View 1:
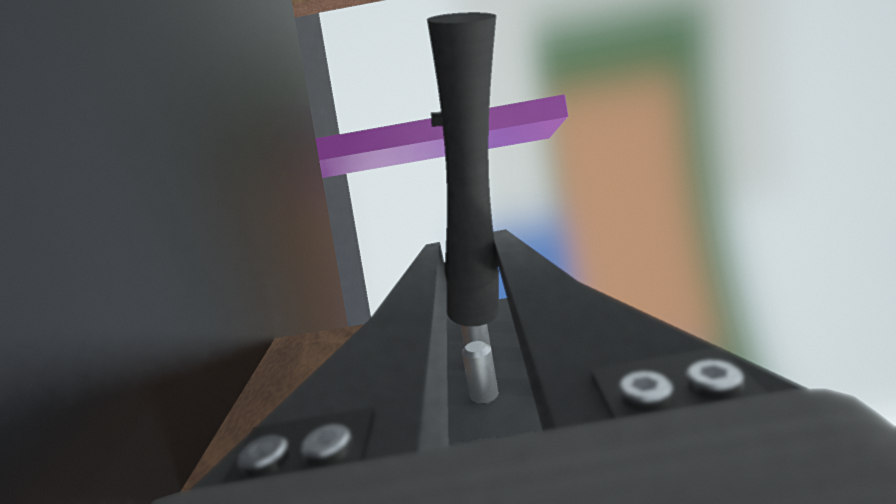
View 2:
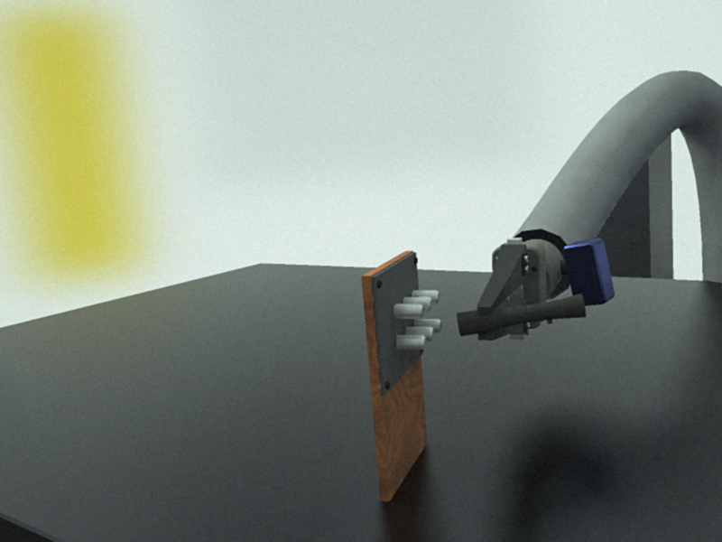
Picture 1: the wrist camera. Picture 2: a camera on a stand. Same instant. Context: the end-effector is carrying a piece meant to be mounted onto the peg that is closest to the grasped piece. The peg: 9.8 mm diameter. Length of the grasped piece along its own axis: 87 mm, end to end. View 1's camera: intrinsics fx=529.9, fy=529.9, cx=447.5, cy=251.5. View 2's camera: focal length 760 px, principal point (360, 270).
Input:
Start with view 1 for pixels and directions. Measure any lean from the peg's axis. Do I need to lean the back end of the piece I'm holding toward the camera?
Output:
No.
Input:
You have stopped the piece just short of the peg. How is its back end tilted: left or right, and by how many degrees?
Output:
Right, 6°
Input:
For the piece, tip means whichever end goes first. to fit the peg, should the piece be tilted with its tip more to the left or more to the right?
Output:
right
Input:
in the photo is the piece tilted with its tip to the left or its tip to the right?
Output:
left
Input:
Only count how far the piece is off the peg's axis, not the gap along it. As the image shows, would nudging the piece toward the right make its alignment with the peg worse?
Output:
Yes
